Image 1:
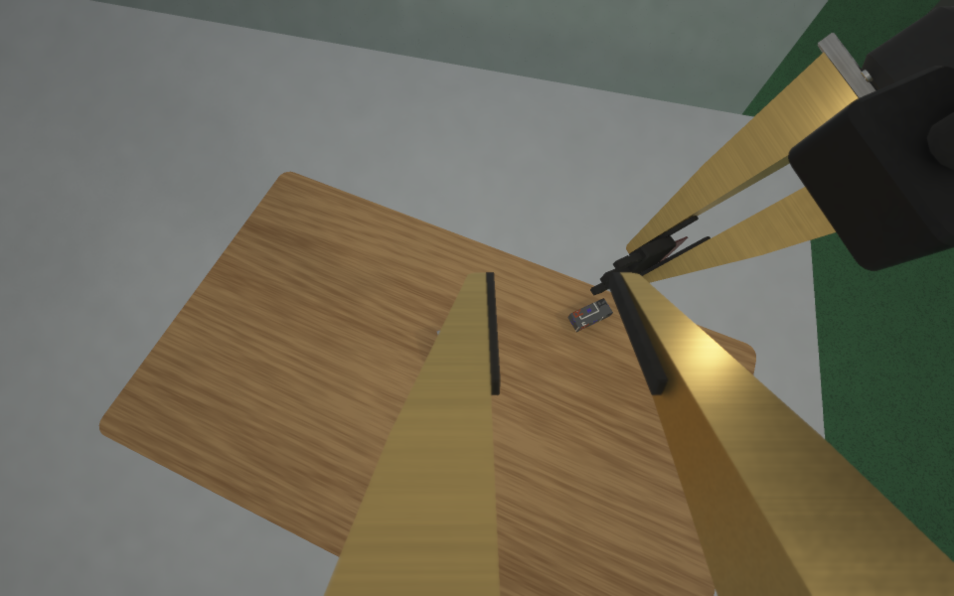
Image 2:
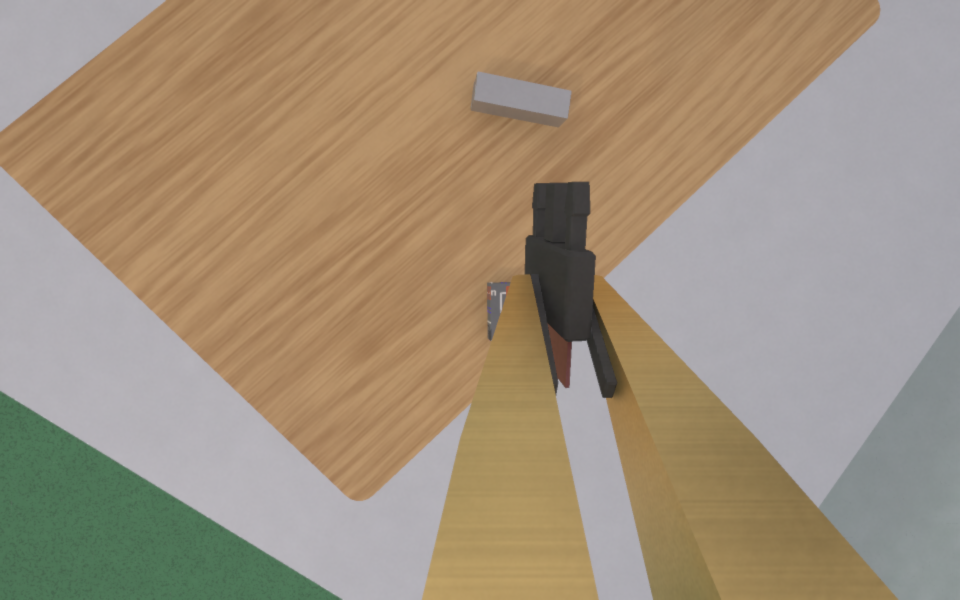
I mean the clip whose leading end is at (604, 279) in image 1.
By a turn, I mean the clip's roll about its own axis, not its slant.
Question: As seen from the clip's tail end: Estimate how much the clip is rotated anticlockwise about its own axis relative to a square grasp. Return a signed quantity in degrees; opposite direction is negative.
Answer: -9
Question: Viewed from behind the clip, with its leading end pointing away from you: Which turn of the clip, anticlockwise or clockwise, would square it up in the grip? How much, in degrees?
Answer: anticlockwise, 9 degrees
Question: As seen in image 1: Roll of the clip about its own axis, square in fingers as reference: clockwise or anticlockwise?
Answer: anticlockwise
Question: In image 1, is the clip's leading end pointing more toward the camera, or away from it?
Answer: toward
